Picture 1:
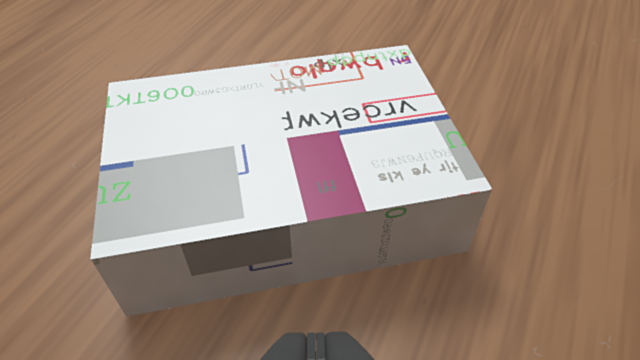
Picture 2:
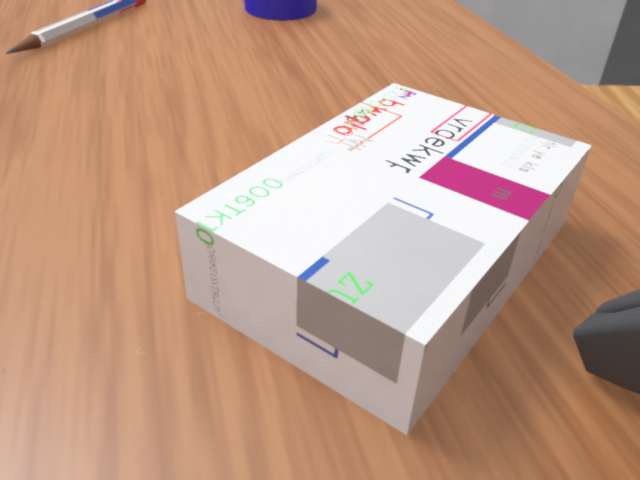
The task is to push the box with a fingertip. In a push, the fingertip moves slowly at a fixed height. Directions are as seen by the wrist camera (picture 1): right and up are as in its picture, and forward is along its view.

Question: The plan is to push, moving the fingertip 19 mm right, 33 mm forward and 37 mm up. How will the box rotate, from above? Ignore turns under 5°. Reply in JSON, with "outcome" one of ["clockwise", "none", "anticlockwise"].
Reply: {"outcome": "anticlockwise"}

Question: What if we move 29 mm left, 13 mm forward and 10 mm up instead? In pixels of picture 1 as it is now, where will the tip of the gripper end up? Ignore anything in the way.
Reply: (223, 306)
